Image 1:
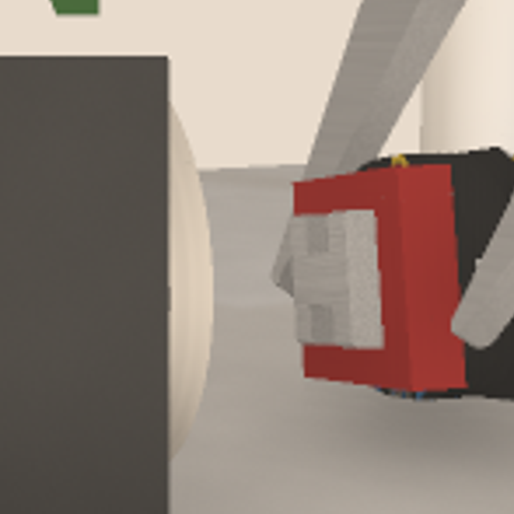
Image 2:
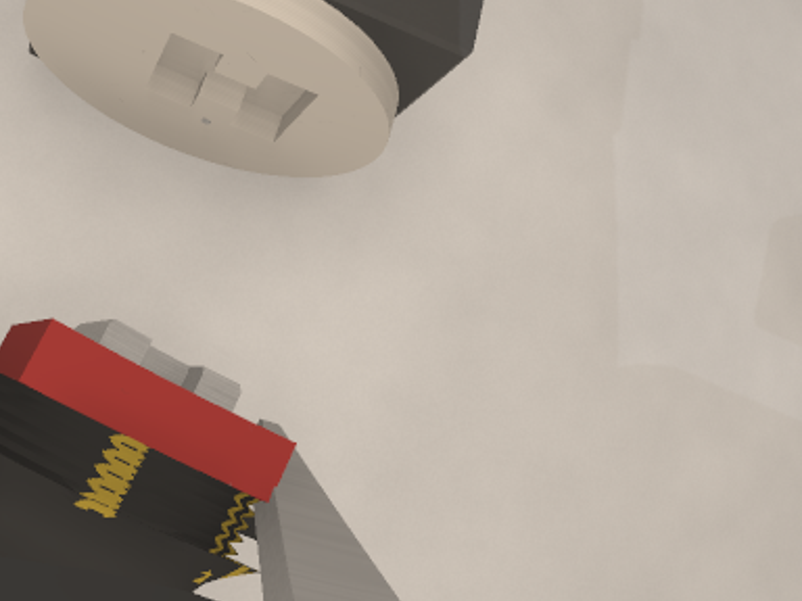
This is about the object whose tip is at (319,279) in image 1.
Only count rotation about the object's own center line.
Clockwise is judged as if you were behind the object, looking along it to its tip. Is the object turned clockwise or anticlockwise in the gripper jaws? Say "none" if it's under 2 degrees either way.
Clockwise

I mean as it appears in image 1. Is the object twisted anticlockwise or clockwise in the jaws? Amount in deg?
Anticlockwise, 9 degrees

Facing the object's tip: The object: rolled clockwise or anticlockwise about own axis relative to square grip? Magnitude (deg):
Anticlockwise, 9 degrees
